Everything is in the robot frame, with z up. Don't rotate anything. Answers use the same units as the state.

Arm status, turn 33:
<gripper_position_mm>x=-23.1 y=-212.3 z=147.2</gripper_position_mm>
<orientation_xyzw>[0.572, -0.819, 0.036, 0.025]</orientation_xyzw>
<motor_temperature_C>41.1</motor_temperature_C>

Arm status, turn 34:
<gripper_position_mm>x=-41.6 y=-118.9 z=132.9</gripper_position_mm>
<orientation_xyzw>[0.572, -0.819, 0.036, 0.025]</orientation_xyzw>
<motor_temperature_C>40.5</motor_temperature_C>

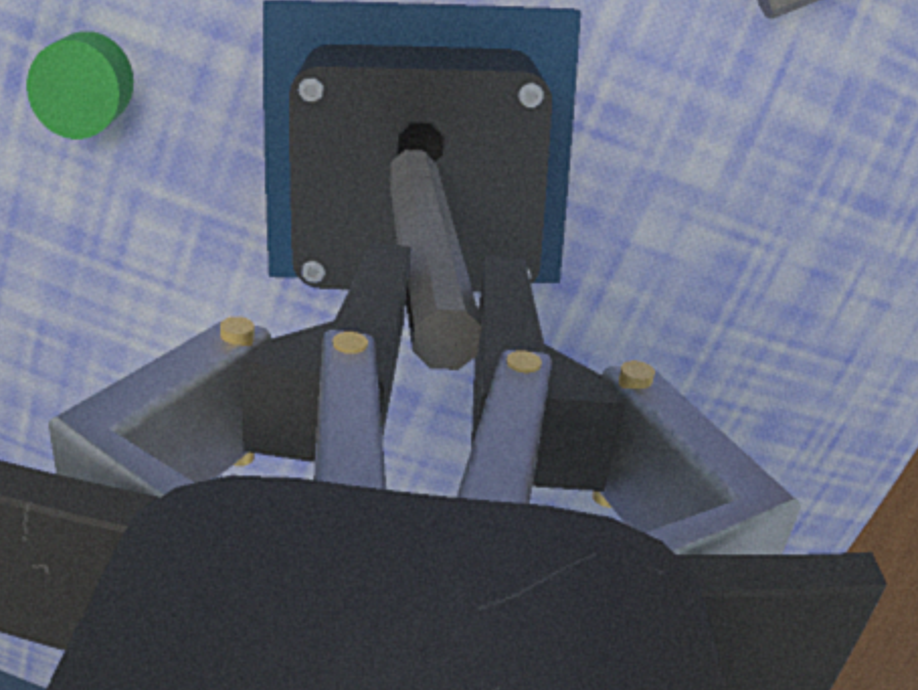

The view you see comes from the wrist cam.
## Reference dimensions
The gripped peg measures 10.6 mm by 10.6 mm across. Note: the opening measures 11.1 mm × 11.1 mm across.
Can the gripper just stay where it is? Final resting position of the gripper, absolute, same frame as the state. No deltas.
x=-41.6 y=-118.9 z=132.9
